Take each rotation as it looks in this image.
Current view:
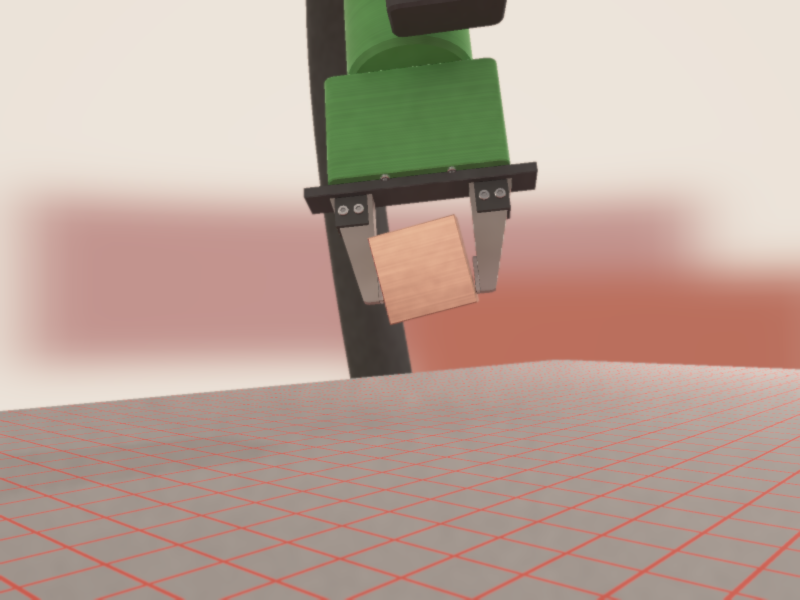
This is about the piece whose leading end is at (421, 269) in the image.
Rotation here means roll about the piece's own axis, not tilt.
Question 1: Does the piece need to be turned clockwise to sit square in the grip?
Yes
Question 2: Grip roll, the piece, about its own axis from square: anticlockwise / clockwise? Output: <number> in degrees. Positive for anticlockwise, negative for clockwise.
9
